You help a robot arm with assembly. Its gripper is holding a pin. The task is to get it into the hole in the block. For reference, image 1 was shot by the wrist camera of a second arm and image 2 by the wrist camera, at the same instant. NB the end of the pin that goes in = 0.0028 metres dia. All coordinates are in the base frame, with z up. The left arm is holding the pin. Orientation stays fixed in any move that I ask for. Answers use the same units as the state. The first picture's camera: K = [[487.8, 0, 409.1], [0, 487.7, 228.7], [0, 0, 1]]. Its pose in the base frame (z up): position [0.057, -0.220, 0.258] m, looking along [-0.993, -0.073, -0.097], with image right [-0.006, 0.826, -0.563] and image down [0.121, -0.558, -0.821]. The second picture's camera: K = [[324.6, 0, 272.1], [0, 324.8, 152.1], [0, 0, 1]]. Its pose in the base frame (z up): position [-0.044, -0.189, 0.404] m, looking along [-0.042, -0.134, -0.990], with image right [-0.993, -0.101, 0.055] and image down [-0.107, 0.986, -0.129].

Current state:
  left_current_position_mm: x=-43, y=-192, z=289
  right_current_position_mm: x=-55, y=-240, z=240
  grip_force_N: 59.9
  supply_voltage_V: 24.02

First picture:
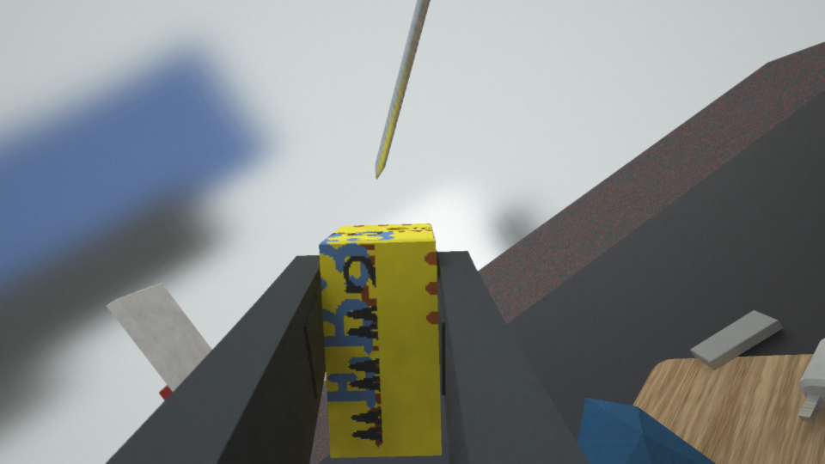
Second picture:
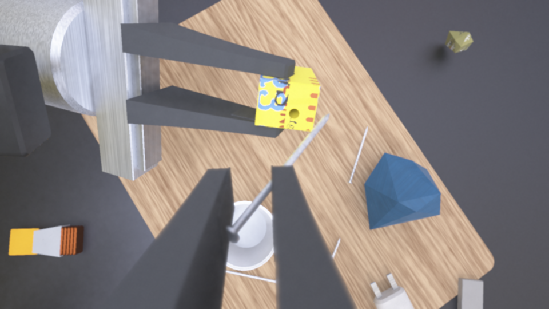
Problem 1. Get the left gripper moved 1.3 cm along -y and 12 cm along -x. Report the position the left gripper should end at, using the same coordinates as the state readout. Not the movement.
x=-163, y=-205, z=289
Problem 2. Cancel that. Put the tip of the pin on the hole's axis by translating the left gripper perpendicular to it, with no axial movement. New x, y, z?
x=-28, y=-187, z=286
